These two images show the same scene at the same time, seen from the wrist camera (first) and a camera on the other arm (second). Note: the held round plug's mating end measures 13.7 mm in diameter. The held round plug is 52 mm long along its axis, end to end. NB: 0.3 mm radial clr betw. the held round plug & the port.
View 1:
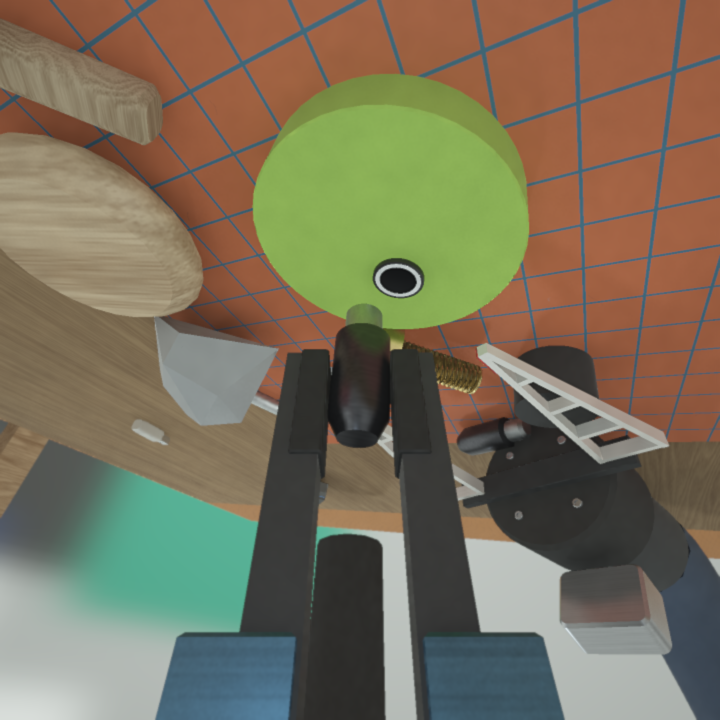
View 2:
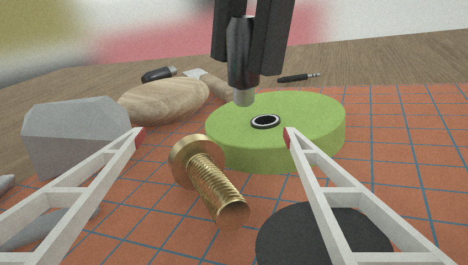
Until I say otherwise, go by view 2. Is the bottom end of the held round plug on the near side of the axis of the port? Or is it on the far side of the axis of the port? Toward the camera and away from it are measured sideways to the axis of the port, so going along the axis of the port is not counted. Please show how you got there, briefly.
View 2: tip at [243, 104], port at [265, 119]
View 1: tip at [364, 312], port at [398, 280]
Let g be the gap along the axis, d the offset away from view 2's camera, and s the offset to the right in view 2
s ≈ -12.3 mm
In view 2 it looks 11.8 mm out along the axis: 0.91 g + 0.41 d + 0.01 s = 11.8
In view 1 it looks 13.5 mm out along the axis: 0.73 g - 0.45 d - 0.52 s = 13.5
Solving: g = 11.7 mm, d = 3.2 mm
Final answer: far side
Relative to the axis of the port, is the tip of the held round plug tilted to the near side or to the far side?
far side
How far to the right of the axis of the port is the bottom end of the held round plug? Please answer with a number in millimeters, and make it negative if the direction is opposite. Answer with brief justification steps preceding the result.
Tip at [243, 104], port at [265, 119]
Gap along the axis ≈ 11.7 mm
Pushed straight in, it lands at [246, 120]
Its miss has a component of 18.9 px left
Scale that way ≈ 1.53 px/mm
Offset = 18.9 / 1.53 = 12.4 mm
Final answer: -12.4
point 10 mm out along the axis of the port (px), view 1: [394, 301]
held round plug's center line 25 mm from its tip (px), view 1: [361, 365]
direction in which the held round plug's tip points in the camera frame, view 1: [0.05, -0.81, 0.59]
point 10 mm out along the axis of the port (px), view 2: [263, 105]
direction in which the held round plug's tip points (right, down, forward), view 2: [0.02, 0.88, 0.48]
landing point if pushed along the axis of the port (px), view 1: [369, 289]
